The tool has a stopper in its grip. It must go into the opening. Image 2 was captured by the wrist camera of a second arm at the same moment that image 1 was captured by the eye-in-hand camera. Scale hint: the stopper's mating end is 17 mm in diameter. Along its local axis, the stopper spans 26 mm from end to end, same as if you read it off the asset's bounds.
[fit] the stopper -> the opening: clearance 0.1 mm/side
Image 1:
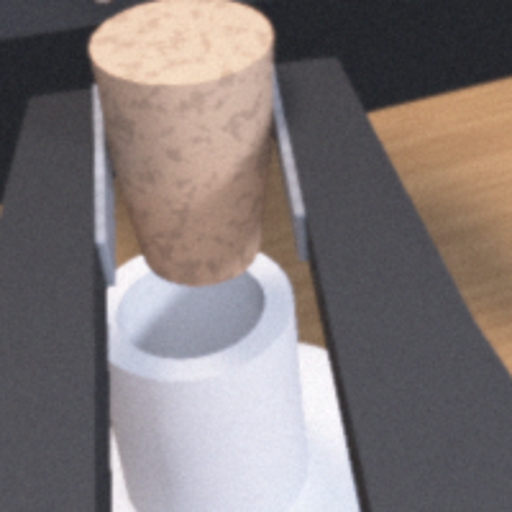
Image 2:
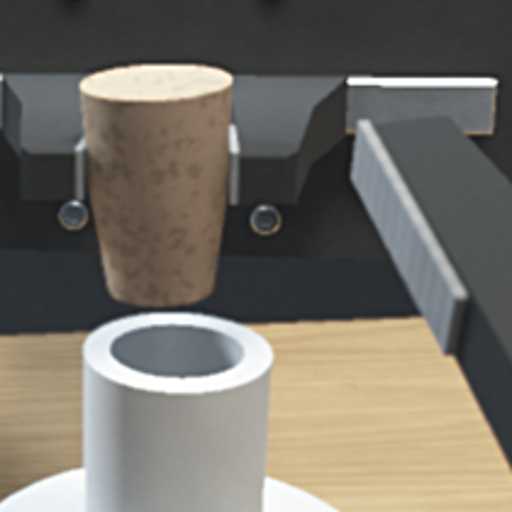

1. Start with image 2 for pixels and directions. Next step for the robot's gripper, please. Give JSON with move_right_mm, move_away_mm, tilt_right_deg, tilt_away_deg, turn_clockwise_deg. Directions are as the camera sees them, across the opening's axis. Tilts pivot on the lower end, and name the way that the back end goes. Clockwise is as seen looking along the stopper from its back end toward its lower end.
{"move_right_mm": 2.2, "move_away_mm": -0.4, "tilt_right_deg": 2, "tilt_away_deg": 0, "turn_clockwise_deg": 0}
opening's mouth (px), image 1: (190, 305)
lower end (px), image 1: (201, 248)
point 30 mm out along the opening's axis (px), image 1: (154, 82)
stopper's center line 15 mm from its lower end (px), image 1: (190, 135)
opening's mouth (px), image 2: (176, 350)
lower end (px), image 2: (160, 287)
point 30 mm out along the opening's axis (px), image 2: (182, 122)
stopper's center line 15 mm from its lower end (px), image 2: (157, 173)
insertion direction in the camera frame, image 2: [0.03, 0.94, 0.35]
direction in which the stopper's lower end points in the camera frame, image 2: [0.07, 0.94, 0.34]
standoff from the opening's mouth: 8.5 mm
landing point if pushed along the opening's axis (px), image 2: (159, 348)
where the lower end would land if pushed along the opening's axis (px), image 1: (209, 305)
